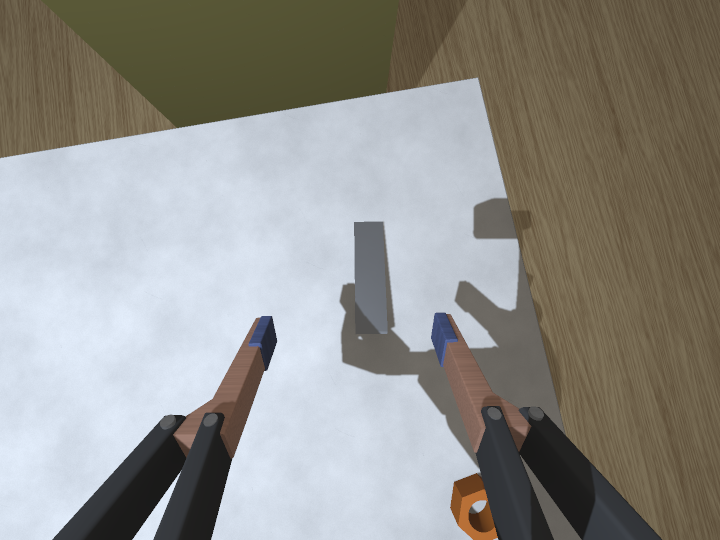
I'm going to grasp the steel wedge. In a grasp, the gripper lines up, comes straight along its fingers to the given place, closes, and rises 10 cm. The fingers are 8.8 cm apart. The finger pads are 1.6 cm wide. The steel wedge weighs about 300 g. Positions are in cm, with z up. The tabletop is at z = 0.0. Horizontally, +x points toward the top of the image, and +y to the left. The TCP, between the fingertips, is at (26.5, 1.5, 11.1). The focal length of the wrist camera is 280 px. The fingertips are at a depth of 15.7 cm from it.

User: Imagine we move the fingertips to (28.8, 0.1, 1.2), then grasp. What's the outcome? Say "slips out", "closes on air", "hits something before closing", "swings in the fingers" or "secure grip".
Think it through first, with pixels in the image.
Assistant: Open fingertips: (322, 291) and (418, 290)
Their height above the table: 1.2 cm
Way in: clear.
The fingers overlap it by 1.3 cm from their tips.
Width at the pads: 2.7 cm
Once gripped, the pads press on it head-on.
Weight: about 300 g
Center of mass: (369, 289)
The pads can hold that.
Answer: secure grip

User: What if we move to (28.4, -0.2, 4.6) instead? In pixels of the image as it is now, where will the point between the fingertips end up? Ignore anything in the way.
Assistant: (376, 294)

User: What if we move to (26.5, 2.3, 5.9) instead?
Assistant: (343, 319)
